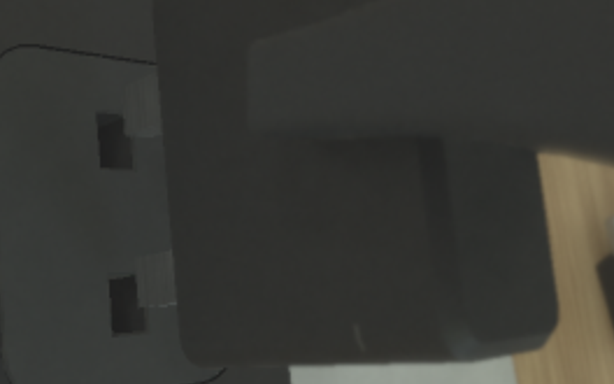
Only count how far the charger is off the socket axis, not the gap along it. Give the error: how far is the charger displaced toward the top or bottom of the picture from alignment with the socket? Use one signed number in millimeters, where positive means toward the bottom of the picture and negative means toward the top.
-2 mm

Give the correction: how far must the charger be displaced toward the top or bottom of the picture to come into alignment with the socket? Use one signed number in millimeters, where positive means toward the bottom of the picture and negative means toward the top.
+2 mm
